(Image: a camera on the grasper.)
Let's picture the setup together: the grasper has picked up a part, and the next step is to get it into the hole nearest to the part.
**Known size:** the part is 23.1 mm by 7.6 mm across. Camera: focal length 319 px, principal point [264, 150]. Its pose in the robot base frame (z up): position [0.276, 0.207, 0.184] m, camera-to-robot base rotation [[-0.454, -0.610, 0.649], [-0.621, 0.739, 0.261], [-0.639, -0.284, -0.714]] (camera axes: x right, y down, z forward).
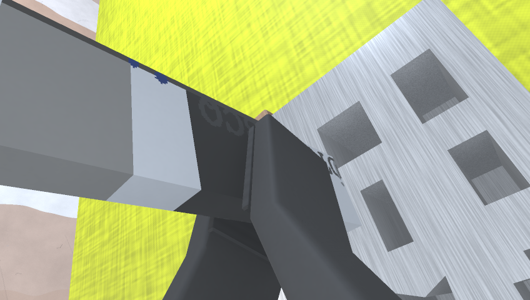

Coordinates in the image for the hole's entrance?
[384, 214]
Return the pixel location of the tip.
[336, 195]
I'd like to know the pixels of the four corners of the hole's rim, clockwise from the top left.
[360, 190], [382, 179], [413, 241], [388, 252]
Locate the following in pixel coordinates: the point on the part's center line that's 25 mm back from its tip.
[286, 178]
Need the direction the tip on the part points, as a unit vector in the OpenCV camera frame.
[0.66, 0.27, 0.70]
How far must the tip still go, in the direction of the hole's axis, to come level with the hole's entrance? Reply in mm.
36.4 mm
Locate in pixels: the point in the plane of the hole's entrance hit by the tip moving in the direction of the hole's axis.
[382, 212]
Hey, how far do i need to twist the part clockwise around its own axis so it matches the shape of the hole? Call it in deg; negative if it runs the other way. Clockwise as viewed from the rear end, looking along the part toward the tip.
0
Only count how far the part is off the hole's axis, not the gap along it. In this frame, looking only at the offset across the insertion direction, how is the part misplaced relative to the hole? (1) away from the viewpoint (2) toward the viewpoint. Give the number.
1
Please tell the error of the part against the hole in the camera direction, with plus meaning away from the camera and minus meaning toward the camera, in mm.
+1.3 mm
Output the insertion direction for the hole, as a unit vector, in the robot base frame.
[0.00, 0.00, -1.00]
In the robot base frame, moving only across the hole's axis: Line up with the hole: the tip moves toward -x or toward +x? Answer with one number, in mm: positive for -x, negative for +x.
+1.3
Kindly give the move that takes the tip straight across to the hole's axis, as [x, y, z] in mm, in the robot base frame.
[-1.3, -0.3, 0.0]
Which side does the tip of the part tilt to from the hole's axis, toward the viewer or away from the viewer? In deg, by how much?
toward, 1°
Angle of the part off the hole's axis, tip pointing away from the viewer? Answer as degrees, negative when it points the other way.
-1
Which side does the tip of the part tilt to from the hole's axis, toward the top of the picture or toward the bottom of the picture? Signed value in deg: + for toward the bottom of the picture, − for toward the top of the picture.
-1
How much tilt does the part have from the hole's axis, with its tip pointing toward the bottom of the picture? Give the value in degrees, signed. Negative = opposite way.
-1
